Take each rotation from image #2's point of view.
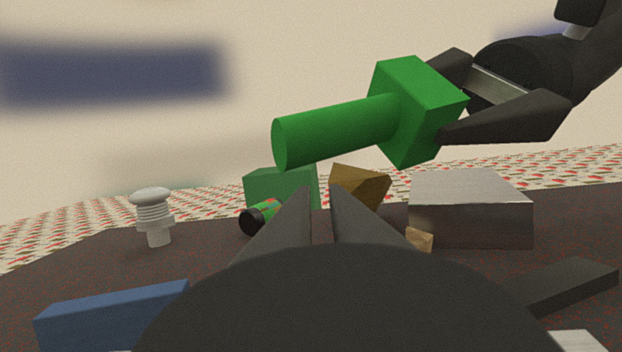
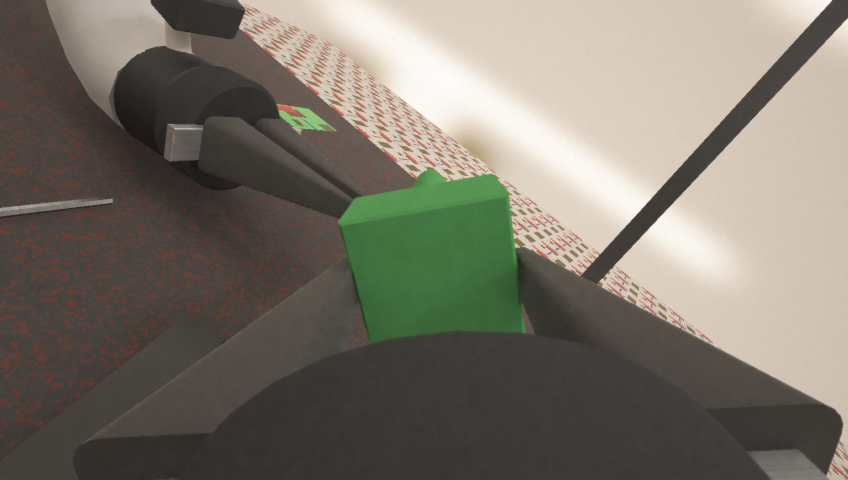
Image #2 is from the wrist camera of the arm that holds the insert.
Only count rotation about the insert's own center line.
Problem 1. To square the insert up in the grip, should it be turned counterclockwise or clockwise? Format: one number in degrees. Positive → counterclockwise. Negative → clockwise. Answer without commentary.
-7
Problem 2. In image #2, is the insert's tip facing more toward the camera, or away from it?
away
